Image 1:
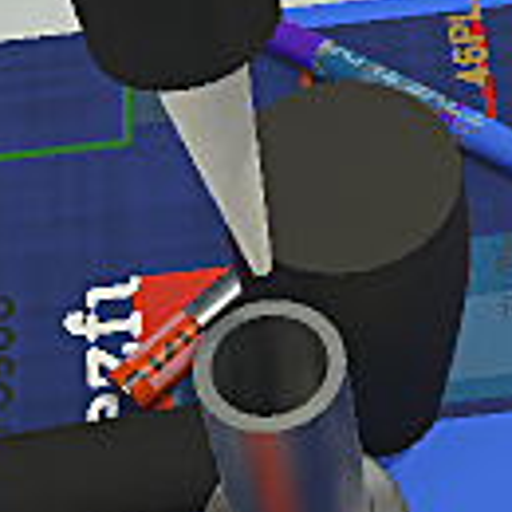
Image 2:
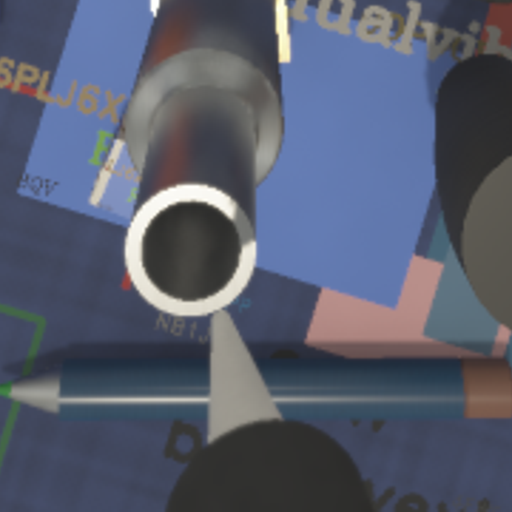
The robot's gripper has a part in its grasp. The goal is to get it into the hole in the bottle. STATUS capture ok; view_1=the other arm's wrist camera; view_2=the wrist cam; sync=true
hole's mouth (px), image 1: (269, 364)
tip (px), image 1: (262, 267)
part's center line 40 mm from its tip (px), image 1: (183, 17)
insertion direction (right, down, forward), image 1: [0.06, 0.60, 0.80]
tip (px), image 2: (221, 319)
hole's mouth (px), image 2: (190, 250)
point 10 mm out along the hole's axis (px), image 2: (186, 288)
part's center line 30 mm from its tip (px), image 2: (252, 466)
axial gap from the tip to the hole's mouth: 0.013 m
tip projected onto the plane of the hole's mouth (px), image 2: (223, 267)
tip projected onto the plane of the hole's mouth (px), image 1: (274, 327)
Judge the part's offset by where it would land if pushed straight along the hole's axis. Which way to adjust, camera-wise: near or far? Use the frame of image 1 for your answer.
Near.
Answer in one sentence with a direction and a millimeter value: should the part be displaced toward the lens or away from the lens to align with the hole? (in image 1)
It should be displaced 5 mm toward the lens.
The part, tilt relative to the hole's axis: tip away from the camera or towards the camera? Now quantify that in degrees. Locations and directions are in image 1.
towards, 7 degrees
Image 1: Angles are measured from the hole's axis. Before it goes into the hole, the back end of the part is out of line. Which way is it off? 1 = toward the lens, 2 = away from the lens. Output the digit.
2
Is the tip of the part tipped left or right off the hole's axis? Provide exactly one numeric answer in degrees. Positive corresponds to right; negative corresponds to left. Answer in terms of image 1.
4
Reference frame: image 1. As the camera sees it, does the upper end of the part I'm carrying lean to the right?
No
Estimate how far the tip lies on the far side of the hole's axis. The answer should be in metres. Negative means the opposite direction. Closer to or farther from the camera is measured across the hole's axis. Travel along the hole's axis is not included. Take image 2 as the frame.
0.002
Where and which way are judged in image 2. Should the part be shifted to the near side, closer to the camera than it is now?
Yes
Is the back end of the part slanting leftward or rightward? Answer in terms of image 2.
It slants rightward.
